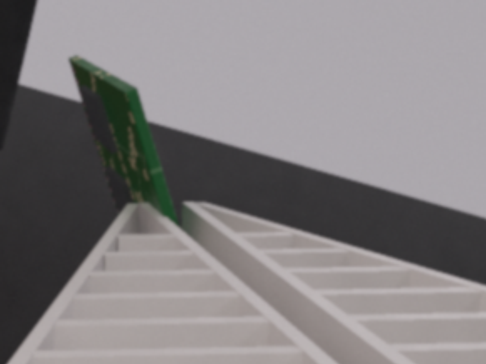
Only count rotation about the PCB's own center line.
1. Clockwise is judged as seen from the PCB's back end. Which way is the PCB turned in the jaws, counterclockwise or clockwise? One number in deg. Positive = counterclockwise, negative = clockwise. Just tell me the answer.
19

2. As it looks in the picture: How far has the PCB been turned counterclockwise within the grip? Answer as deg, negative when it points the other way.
19

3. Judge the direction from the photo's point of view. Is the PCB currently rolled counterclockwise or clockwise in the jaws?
Counterclockwise
